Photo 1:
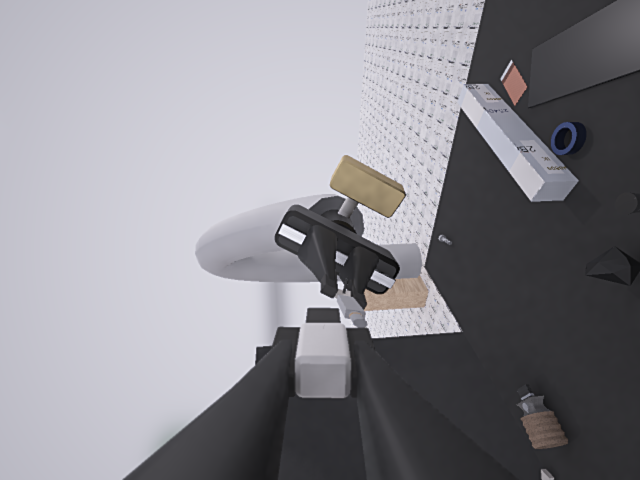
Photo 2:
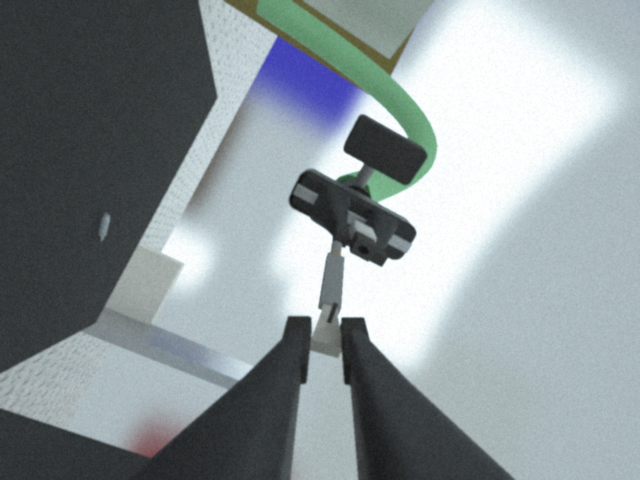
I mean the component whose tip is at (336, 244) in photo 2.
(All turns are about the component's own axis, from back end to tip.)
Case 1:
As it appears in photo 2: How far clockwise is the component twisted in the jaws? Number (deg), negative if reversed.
+15.4
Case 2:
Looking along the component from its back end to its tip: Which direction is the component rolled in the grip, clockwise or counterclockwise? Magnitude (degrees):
15.4 deg clockwise
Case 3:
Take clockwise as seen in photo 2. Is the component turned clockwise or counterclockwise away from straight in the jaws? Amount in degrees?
15.4 deg clockwise
